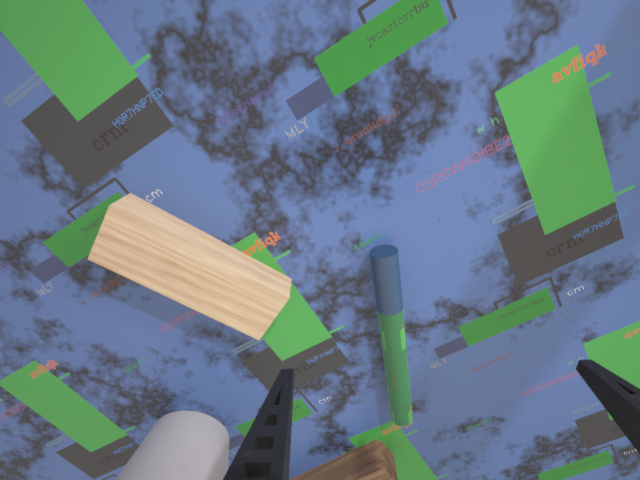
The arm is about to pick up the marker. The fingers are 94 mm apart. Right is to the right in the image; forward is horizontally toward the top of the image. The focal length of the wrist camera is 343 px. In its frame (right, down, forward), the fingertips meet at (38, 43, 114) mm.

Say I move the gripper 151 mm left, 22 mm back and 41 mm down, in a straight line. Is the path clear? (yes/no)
yes

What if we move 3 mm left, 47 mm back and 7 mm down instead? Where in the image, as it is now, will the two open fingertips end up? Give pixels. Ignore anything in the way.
(291, 446) and (522, 439)

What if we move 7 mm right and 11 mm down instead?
(316, 349) and (576, 341)

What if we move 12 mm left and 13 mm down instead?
(261, 345) and (518, 338)
